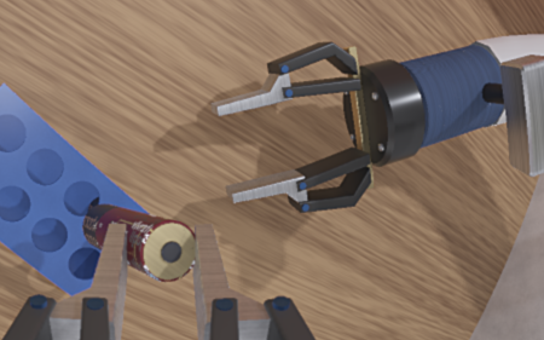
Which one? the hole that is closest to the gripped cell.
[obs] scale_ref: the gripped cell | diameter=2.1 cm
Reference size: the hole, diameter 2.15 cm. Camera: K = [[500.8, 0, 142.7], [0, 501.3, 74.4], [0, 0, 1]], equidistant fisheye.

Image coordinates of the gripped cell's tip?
(104,226)
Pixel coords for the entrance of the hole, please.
(81,199)
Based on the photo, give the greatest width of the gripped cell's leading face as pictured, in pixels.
45 px
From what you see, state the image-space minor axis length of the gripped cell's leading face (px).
43 px
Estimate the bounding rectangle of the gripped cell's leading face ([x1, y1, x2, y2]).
[82, 203, 125, 248]
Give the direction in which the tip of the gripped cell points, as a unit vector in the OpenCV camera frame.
[-0.38, 0.16, 0.91]
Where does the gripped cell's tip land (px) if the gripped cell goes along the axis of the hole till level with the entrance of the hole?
(81,195)
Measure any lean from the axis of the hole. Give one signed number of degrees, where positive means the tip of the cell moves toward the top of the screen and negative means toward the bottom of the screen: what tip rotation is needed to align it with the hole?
8
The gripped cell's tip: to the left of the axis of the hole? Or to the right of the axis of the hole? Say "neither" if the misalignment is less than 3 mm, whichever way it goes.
neither
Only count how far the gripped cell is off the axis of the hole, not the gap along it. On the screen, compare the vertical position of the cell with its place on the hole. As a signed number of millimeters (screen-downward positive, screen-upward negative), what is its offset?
-2.4 mm
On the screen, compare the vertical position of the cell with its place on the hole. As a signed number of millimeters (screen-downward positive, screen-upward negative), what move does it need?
+2.4 mm
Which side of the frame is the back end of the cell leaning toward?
Right
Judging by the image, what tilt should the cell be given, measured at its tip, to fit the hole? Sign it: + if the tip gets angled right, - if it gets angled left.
6°
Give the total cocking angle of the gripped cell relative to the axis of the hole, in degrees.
11°
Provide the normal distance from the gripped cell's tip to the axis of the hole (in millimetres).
2.4 mm
